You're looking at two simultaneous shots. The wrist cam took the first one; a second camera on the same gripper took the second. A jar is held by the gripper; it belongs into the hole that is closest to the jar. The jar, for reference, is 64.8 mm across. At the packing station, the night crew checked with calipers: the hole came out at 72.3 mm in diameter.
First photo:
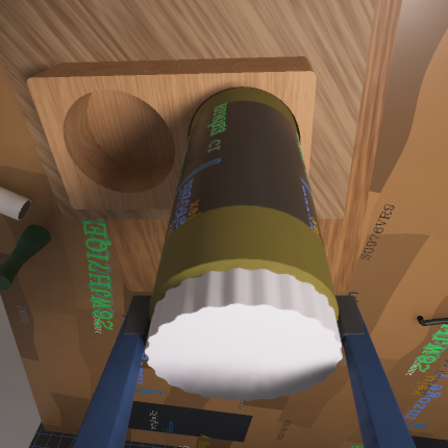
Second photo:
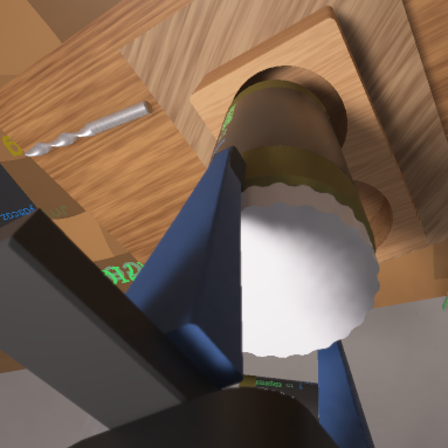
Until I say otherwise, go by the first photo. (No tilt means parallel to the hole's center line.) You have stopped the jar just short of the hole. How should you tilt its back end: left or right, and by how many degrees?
Left, 3°

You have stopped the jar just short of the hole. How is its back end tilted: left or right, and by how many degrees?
Right, 3°

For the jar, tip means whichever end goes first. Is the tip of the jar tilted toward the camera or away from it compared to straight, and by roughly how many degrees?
Toward the camera, 6°

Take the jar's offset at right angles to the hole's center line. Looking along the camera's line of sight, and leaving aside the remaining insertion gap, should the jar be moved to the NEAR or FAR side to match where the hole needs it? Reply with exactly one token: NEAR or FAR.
FAR

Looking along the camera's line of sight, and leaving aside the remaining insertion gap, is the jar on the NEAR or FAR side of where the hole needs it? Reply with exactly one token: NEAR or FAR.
NEAR
